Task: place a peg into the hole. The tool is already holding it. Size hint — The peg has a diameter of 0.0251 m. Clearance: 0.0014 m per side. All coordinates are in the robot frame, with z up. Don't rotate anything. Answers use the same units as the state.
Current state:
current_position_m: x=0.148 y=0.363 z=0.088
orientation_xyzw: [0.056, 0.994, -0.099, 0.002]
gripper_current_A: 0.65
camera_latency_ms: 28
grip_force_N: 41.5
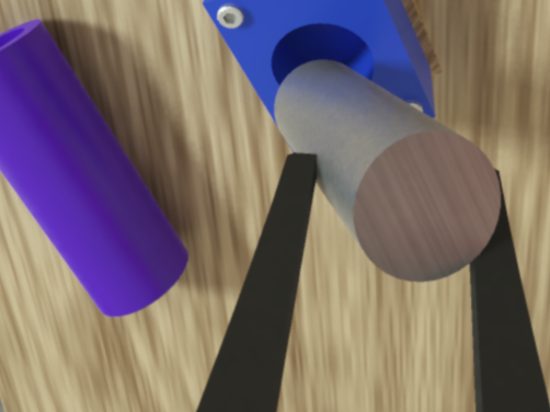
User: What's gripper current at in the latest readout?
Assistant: 0.65 A
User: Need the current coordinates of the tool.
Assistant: x=0.148 y=0.363 z=0.088
